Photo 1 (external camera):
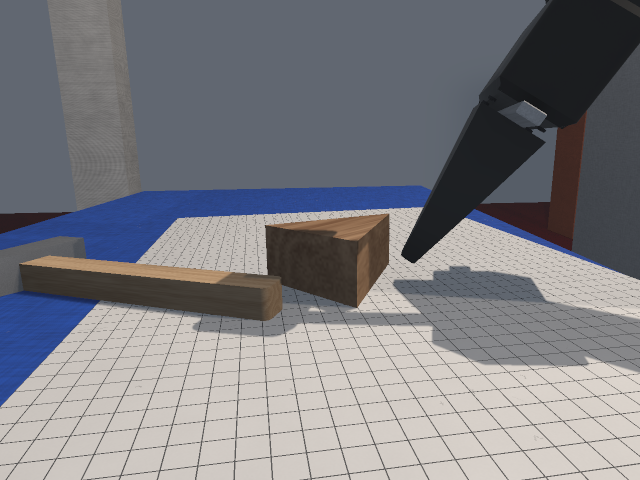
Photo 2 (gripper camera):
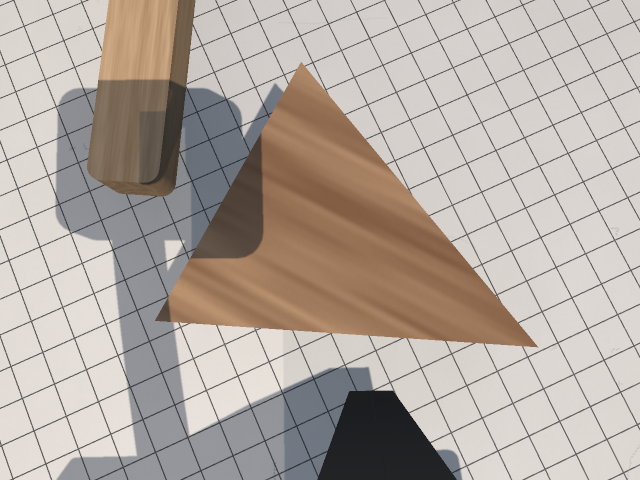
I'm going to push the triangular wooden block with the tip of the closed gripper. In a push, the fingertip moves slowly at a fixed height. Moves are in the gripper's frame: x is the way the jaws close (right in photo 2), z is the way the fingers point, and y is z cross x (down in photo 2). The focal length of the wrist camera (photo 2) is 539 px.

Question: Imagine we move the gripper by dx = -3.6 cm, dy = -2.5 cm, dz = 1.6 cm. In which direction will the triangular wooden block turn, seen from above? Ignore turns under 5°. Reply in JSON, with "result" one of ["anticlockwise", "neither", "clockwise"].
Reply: {"result": "clockwise"}

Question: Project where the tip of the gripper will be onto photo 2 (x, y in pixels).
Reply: (243, 299)

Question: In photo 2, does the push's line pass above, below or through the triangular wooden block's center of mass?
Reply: Below it
